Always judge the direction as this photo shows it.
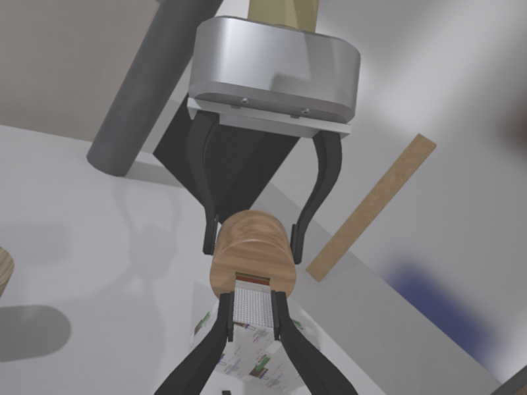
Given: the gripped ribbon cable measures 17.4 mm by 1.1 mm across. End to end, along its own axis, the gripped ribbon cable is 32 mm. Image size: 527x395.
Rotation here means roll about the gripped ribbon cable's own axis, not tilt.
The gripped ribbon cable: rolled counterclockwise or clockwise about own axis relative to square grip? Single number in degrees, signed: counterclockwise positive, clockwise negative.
-14
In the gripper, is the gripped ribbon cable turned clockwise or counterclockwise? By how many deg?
14° clockwise
